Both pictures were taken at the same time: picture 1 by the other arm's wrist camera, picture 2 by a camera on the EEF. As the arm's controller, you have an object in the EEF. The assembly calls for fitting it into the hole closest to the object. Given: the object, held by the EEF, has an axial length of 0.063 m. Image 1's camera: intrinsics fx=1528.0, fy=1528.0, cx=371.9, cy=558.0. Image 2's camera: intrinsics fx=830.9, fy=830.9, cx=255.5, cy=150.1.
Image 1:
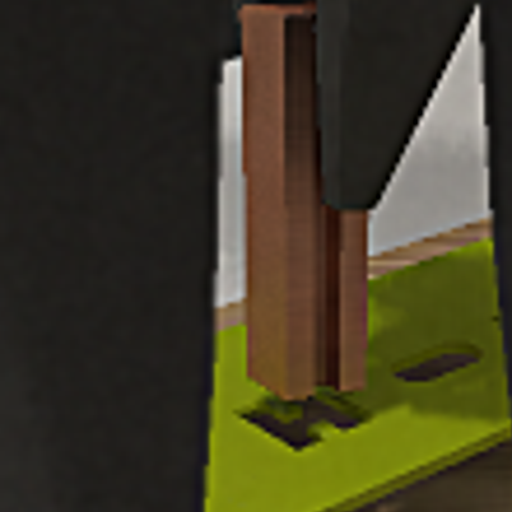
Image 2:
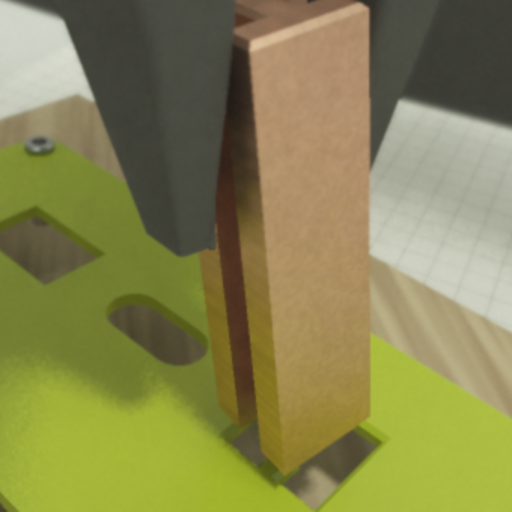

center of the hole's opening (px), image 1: (304, 414)
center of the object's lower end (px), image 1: (305, 385)
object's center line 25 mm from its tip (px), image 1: (305, 243)
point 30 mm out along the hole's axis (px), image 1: (303, 254)
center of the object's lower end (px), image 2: (294, 415)
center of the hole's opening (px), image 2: (305, 436)
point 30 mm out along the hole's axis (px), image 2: (333, 276)
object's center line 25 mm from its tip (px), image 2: (284, 280)
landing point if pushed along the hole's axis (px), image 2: (290, 437)
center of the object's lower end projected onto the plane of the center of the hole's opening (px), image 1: (305, 408)
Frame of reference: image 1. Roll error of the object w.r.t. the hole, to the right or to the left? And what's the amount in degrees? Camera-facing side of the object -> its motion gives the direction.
left, 12°
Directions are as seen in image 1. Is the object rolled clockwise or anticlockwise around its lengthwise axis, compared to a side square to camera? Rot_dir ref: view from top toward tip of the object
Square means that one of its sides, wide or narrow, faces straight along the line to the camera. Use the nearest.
anticlockwise
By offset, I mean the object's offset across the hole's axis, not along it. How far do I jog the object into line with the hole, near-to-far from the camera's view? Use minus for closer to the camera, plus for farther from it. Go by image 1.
-2.2 mm
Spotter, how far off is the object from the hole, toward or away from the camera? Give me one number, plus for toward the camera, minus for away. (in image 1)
-2.2 mm
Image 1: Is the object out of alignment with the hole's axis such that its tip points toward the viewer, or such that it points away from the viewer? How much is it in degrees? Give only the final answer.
toward, 10°
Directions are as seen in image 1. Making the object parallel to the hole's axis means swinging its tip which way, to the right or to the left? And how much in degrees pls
right, 1°
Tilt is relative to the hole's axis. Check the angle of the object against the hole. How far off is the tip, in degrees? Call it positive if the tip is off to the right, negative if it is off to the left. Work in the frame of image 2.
+9°
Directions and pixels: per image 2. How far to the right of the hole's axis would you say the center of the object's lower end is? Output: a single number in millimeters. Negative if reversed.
-2.1
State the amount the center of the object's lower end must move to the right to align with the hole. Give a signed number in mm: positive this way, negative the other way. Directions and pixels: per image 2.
2.1
